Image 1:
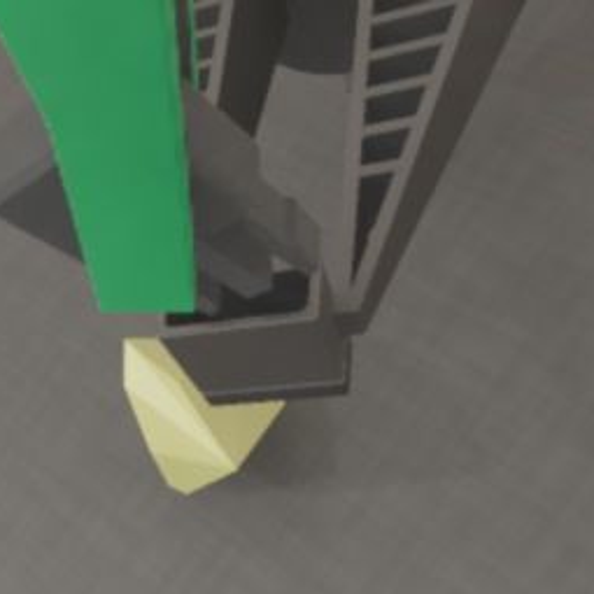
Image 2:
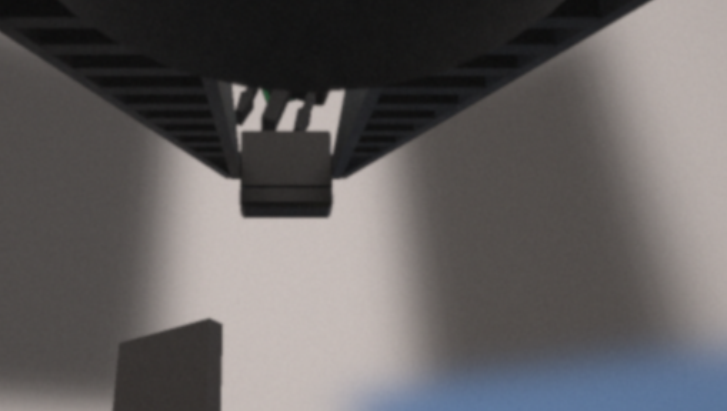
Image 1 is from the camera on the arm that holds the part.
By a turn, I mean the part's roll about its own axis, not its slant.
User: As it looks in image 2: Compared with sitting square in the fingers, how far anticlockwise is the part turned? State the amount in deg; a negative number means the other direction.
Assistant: 10
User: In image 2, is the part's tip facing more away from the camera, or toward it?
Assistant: toward
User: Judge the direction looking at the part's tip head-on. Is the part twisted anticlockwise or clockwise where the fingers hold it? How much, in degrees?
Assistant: anticlockwise, 10°
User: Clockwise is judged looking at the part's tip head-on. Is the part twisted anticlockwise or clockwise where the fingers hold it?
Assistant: anticlockwise
